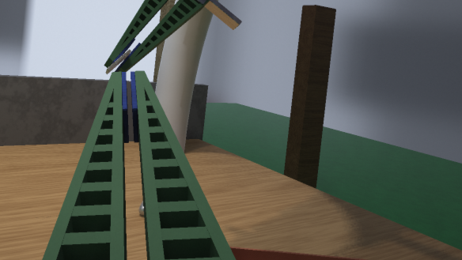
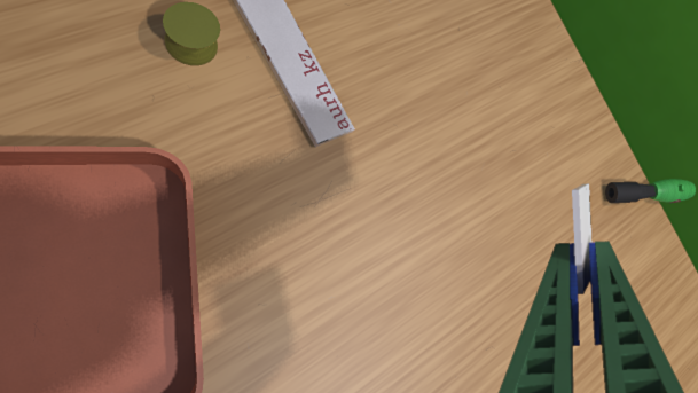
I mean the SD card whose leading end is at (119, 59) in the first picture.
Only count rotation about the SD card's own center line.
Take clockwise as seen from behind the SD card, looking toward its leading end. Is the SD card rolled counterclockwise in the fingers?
yes

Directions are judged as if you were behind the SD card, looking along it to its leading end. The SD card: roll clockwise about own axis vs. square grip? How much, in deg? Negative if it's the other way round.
-8

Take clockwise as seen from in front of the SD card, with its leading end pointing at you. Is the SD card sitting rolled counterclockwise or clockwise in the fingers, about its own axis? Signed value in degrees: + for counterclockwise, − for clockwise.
-8

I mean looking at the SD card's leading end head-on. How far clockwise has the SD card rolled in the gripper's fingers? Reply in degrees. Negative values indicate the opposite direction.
8
